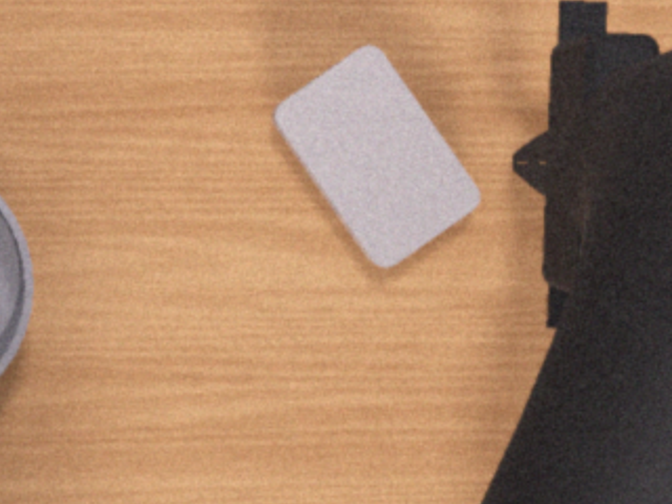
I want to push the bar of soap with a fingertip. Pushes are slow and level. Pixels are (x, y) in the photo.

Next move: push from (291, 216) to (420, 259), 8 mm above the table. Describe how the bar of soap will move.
It slides, and turns counterclockwise by about 20° (seen from above).

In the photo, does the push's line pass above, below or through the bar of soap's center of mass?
Below it

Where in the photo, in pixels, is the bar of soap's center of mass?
(374, 156)
